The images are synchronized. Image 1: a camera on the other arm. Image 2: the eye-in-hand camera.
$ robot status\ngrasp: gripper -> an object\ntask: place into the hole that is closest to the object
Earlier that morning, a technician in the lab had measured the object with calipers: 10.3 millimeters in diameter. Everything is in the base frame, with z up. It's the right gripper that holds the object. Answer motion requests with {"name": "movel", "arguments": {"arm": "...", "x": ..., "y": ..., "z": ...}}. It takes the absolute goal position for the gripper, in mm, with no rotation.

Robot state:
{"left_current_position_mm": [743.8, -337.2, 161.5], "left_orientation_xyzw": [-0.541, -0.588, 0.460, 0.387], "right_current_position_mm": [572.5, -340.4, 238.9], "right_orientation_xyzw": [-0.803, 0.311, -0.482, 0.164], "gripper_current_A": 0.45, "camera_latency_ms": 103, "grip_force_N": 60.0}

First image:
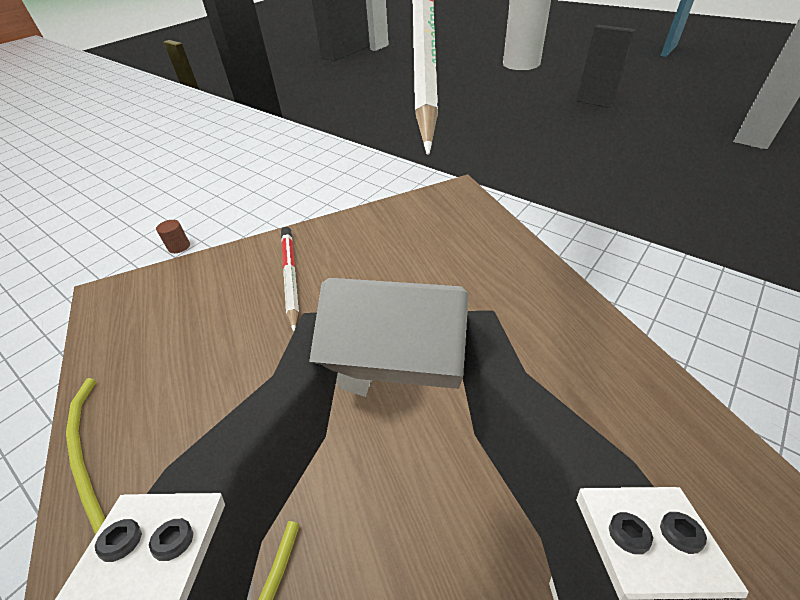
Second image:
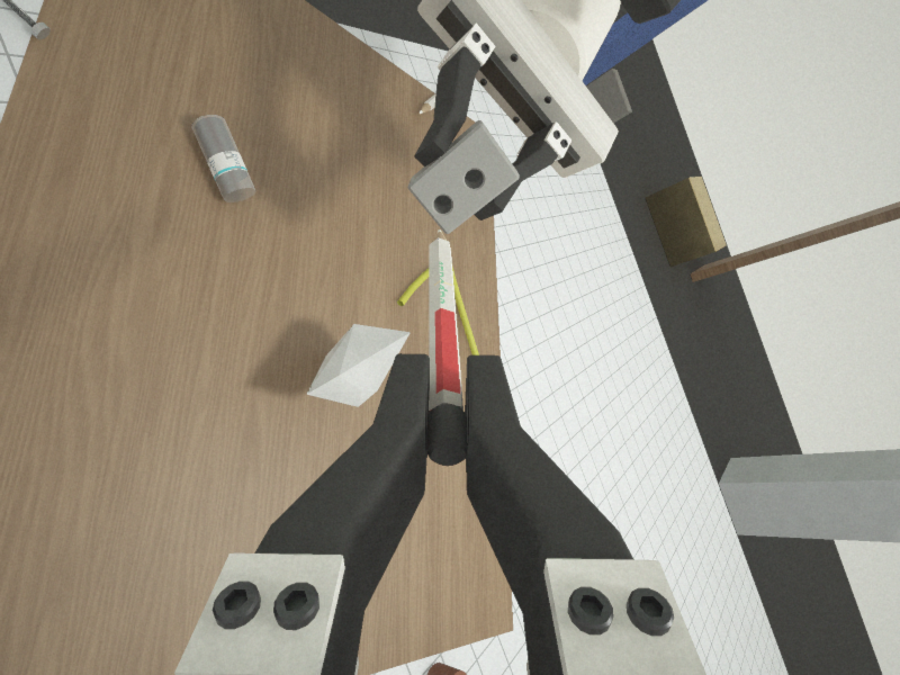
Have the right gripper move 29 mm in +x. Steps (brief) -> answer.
Now at [572.5, -340.4, 238.9]
Move by [29.0, 0.0, 0.0]
x: 572.5 + 29.0 = 601.5
y: -340.4 + 0.0 = -340.4
z: 238.9 + 0.0 = 238.9
=> {"name": "movel", "arguments": {"arm": "right", "x": 601.5, "y": -340.4, "z": 238.9}}
